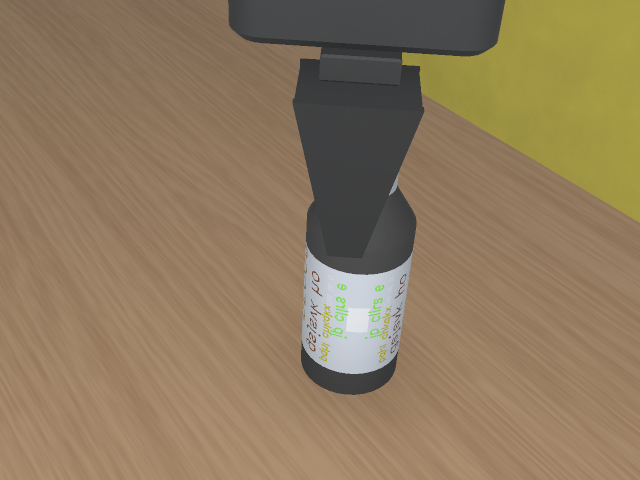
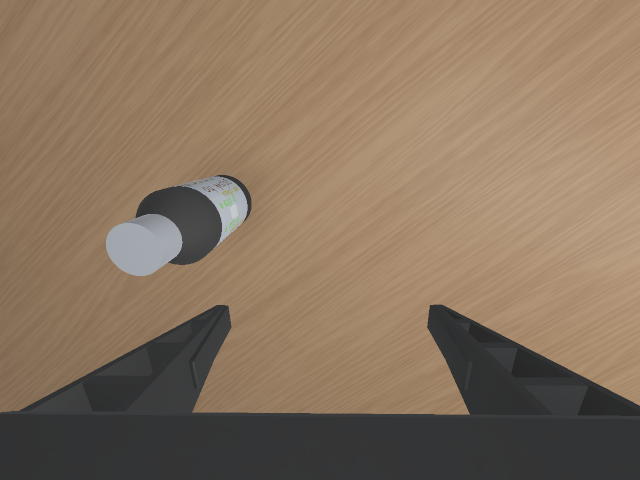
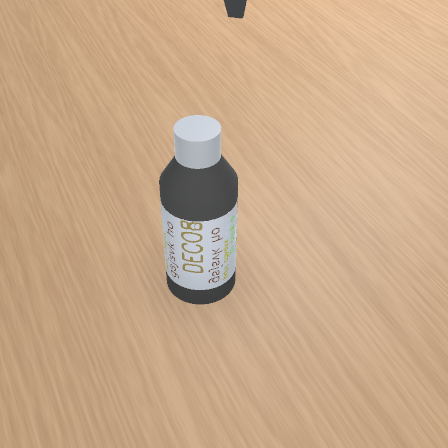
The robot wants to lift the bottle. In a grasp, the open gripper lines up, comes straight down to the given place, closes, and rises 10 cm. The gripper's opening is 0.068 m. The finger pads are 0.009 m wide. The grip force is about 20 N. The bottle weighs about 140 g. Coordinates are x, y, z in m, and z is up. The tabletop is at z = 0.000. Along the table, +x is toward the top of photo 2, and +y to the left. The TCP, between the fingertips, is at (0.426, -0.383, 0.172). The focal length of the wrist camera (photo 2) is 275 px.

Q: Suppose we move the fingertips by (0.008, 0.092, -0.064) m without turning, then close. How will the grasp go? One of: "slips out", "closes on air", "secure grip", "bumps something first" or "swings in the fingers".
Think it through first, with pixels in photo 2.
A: Open fingertips: (104, 236) and (223, 235)
Their height above the table: 0.109 m
Way in: clear.
The fingers overlap it by 0.020 m from their tips.
Width at the pads: 0.027 m
Once gripped, the pads press on it head-on.
Weight: about 140 g
Center of mass: (199, 215), 0.001 m horizontally from the middle of where it's gripped
The pads can hold that.
Answer: secure grip

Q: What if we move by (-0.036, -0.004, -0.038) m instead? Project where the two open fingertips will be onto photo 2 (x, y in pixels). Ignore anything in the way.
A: (270, 332) and (401, 332)

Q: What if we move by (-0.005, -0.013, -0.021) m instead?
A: (279, 299) and (441, 298)
